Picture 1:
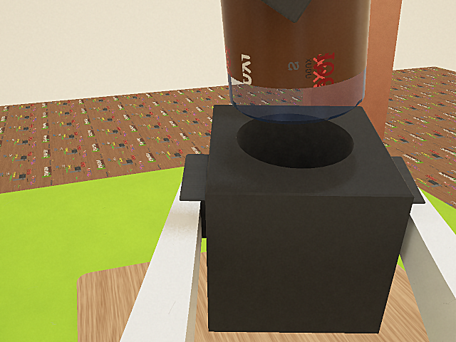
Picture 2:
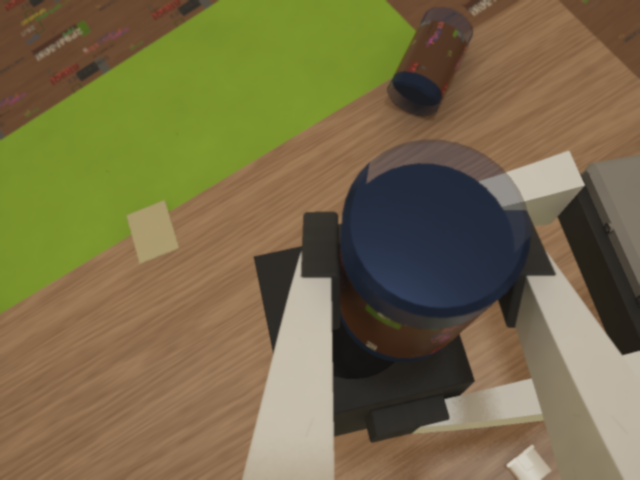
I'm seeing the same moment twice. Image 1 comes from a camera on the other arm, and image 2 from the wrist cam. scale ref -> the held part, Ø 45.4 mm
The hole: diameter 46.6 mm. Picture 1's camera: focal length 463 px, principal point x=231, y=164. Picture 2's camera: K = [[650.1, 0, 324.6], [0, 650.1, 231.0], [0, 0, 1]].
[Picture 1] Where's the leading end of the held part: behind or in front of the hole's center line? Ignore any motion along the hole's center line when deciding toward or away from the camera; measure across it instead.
in front
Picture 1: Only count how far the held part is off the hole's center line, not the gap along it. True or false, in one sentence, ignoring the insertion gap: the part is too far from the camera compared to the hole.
False, it is not too far from the camera.
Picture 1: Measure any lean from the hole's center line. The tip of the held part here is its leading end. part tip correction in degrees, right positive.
-5.5
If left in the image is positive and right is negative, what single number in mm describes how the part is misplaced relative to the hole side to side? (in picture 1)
+0.8 mm
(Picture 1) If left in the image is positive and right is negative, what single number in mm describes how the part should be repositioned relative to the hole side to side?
-0.8 mm
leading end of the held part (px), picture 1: x=295, y=98
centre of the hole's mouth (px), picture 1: x=294, y=138
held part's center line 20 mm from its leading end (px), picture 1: x=295, y=40
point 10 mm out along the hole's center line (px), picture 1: x=296, y=115
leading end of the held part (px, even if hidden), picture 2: x=400, y=298
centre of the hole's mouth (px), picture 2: x=352, y=319
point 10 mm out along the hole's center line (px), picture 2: x=352, y=311
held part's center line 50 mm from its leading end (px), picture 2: x=419, y=259
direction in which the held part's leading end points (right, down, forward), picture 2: [0.00, 0.32, 0.95]
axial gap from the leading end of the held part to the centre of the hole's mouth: 23.9 mm
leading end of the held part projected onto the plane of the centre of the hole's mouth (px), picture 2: x=394, y=317
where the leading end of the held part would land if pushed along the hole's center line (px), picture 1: x=290, y=158
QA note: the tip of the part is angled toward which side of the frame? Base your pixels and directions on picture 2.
Left
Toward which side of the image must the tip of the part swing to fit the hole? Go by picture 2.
Right
